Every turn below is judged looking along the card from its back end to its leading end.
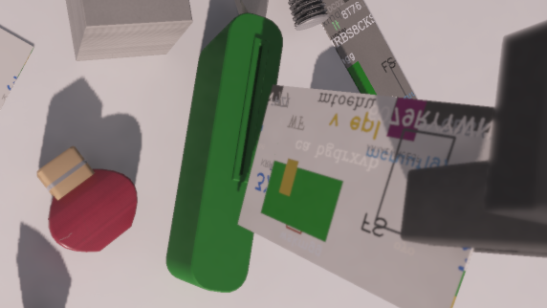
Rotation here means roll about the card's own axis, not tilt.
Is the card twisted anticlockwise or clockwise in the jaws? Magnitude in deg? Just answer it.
0°
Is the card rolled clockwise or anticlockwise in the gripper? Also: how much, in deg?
0°
